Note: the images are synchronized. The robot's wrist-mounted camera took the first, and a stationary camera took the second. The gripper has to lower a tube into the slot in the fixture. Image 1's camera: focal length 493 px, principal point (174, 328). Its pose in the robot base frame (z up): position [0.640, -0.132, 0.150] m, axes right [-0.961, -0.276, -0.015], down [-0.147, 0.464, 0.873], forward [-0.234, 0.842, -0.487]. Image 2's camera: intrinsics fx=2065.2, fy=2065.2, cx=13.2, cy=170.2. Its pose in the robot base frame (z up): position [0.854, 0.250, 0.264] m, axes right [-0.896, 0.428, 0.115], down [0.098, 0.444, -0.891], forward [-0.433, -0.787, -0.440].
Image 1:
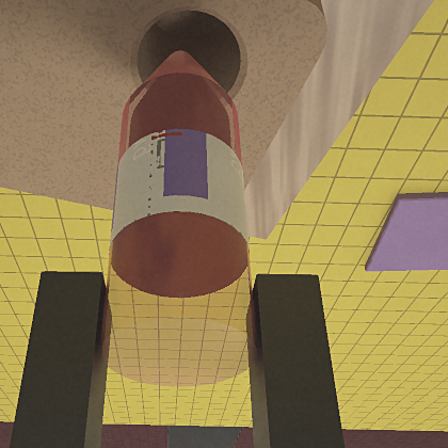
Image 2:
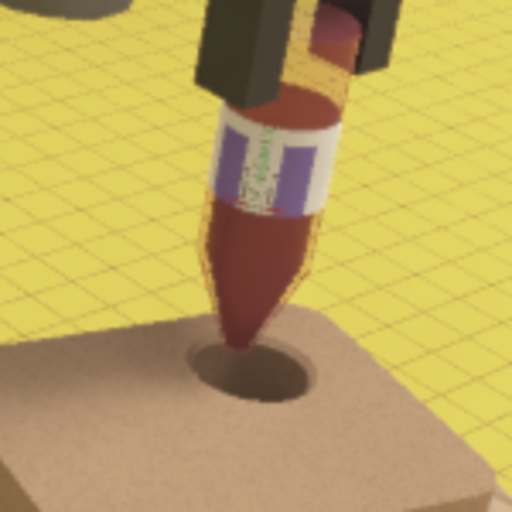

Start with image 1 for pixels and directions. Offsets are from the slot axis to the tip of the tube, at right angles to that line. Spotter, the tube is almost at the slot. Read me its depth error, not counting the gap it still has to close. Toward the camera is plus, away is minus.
+3.7 mm

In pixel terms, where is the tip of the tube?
(180, 63)

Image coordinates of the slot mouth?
(188, 68)

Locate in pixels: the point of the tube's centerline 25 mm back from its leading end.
(179, 136)

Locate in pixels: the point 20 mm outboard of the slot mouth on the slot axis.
(188, 123)

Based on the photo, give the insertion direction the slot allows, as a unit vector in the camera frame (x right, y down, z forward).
[0.02, -0.87, 0.49]

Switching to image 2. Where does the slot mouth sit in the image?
(252, 366)

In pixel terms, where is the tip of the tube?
(236, 346)

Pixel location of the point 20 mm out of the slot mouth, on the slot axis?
(267, 285)

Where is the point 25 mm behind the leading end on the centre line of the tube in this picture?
(256, 244)

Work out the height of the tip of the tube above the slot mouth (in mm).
3.7

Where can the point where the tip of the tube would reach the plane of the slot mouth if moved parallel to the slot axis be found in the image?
(233, 360)

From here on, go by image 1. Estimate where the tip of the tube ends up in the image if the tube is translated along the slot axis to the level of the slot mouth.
(180, 54)

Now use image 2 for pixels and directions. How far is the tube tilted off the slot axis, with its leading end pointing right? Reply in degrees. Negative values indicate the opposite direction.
-0.1

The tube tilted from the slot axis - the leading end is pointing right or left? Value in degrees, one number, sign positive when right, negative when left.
-0.1
